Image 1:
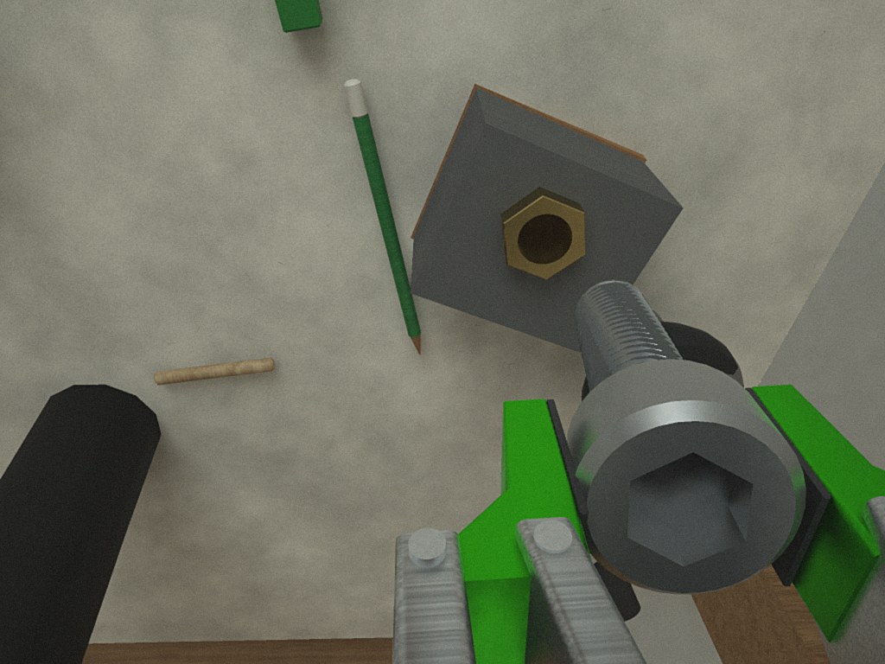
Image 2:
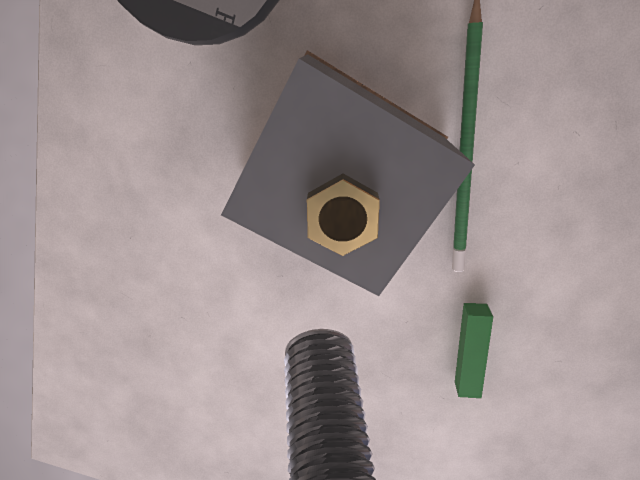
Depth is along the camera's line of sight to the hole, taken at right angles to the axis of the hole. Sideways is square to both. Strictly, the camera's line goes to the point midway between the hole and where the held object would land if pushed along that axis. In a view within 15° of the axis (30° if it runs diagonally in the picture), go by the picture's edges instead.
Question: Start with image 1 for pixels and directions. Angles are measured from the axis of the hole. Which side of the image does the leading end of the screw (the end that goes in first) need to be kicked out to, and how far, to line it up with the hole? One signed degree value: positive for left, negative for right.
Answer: 2°
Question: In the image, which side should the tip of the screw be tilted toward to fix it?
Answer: Left
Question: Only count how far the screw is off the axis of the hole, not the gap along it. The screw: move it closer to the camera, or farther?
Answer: Farther
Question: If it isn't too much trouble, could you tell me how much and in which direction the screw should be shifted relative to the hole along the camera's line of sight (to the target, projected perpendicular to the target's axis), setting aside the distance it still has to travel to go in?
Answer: 8 mm away from the camera
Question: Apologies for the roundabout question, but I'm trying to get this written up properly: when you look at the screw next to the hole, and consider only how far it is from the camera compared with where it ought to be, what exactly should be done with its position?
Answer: Move it farther from the camera
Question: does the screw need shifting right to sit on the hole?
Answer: no
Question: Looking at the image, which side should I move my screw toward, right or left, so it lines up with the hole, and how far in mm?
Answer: Left, 11 mm
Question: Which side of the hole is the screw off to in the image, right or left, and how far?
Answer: Right, 11 mm
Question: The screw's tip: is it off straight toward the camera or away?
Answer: Away, by 17°.
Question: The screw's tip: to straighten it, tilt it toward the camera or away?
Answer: Toward, by 17°.
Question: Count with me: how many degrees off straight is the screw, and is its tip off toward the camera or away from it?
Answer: 17 degrees, away from the camera.
